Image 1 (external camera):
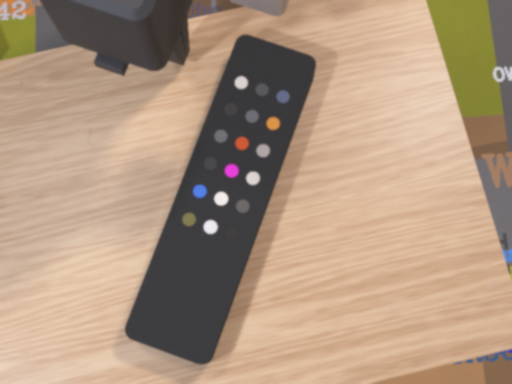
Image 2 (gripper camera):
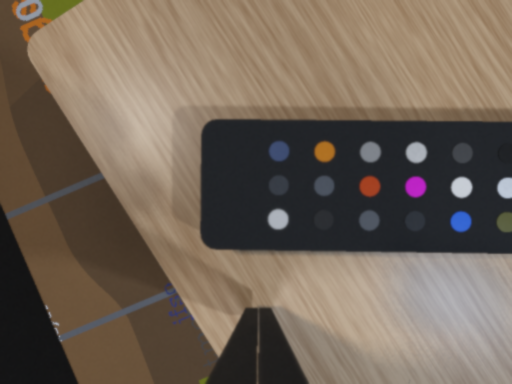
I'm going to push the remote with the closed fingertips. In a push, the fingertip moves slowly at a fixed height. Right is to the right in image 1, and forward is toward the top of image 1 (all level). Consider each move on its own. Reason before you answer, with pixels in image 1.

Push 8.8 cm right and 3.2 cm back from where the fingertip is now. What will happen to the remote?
Center of mass: [224, 195]
Path: [178, 55] to [337, 109]
Looking along the push, its line passes 6.7 cm left of the center of mass.
Pushing on the left turns it clockwise.
Answer: It slides, and turns clockwise by about 35° (seen from above).

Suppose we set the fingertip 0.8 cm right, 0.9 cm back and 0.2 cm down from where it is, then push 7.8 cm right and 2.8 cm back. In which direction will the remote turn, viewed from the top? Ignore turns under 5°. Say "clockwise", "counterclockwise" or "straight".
Center of mass: [224, 195]
Path: [193, 72] to [334, 119]
Looking along the push, its line passes 6.1 cm left of the center of mass.
Pushing on the left turns it clockwise.
Answer: clockwise

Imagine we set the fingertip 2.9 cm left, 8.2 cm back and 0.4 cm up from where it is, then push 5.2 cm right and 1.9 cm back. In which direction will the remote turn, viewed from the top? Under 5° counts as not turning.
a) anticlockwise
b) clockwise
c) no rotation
Center of mass: [224, 195]
Path: [120, 197] to [217, 231]
Looking along the push, its line passes 2.0 cm right of the center of mass.
Pushing on the right turns it counterclockwise.
Answer: a
